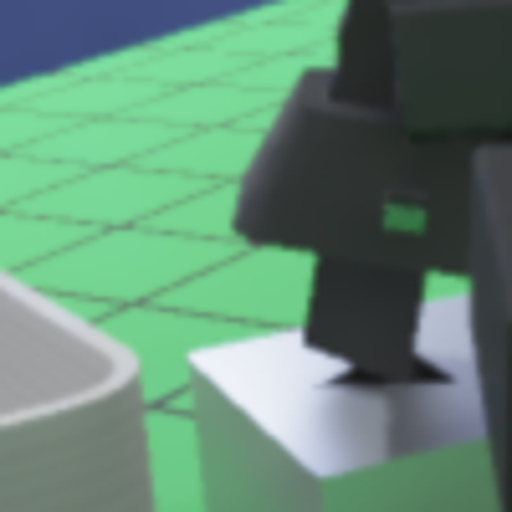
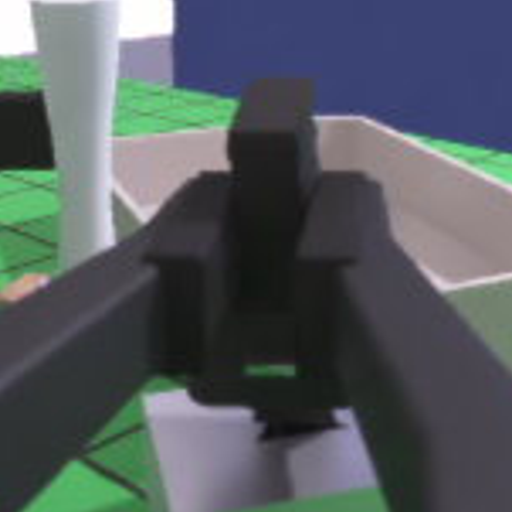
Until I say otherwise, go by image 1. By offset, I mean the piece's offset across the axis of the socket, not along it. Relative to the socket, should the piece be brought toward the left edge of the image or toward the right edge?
It should be brought toward the right edge.
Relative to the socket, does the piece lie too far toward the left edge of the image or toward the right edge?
It lies too far toward the left edge.
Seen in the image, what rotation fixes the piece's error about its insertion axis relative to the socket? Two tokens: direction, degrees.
anticlockwise 22.6
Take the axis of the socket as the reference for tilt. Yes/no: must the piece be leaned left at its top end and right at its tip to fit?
yes
